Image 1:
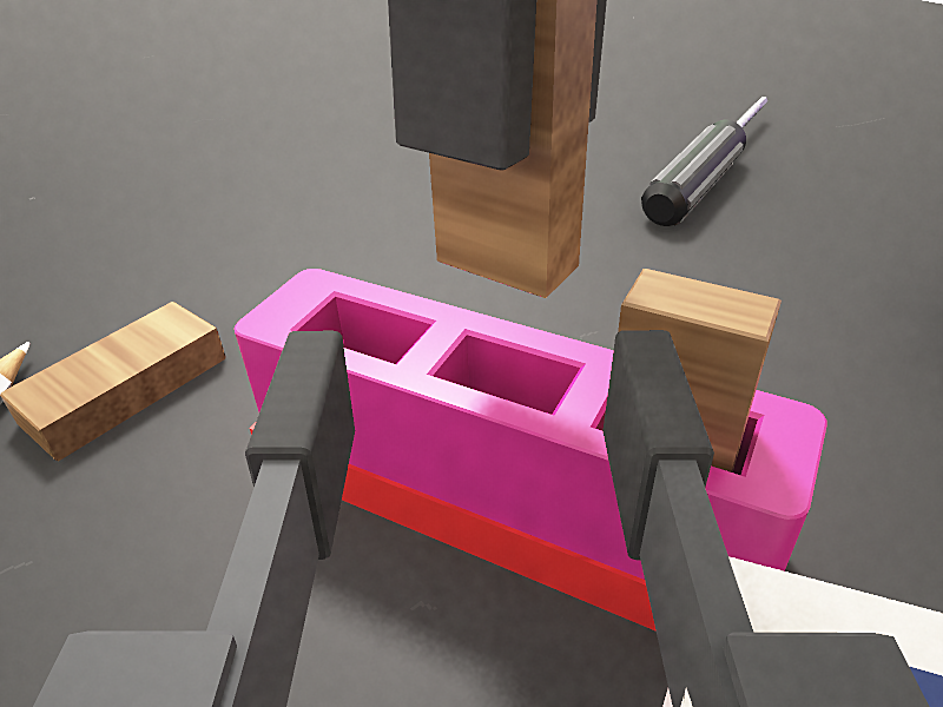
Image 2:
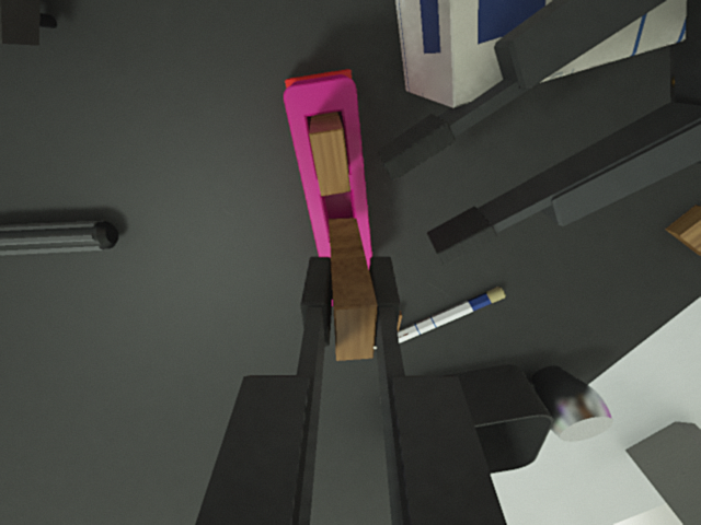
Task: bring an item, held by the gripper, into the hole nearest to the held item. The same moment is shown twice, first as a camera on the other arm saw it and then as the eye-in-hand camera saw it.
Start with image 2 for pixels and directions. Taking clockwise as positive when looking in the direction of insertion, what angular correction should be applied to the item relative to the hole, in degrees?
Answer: -7°
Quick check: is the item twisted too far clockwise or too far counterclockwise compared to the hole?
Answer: clockwise
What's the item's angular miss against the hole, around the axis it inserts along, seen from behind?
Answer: 7 degrees clockwise
